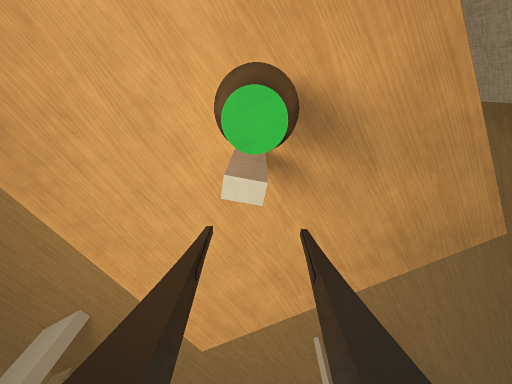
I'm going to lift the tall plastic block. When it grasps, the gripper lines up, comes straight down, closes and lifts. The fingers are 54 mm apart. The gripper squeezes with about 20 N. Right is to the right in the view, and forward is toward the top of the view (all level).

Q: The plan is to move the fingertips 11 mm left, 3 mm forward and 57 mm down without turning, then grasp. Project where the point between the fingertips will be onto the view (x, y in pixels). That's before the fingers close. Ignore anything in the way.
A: [244, 188]

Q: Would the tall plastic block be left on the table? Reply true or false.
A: false
